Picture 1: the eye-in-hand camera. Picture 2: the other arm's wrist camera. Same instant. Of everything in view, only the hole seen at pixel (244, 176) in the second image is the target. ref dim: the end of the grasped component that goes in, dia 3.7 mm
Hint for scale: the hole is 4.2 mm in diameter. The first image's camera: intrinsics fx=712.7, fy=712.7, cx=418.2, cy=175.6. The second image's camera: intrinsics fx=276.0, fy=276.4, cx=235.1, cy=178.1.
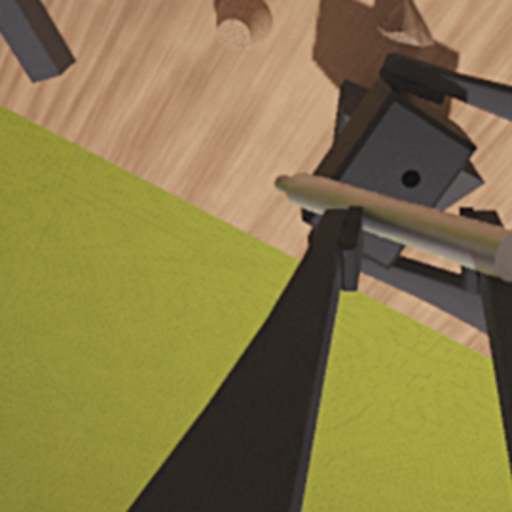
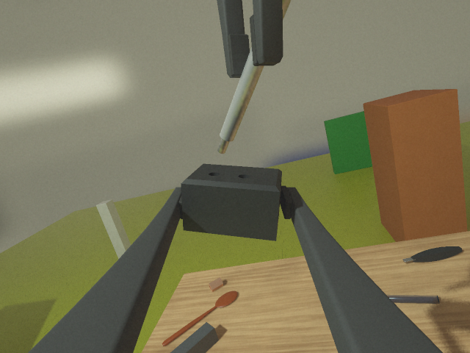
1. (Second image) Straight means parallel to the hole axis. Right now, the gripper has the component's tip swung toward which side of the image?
Left
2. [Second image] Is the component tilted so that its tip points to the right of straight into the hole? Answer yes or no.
no
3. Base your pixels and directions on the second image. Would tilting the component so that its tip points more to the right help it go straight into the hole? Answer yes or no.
yes
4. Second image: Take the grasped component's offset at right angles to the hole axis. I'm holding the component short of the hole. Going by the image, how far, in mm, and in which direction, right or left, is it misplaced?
9 mm, left
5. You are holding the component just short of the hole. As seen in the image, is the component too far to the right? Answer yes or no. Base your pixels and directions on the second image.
No
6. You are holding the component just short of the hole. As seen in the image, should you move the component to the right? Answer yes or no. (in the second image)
Yes
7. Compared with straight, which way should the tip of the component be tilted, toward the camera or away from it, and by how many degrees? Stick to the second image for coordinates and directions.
Toward the camera, 22°
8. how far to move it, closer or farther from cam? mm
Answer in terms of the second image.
closer, 25 mm
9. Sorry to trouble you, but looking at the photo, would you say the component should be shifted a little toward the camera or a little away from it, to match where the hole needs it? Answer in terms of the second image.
toward
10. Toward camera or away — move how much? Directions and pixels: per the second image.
25 mm toward the camera.
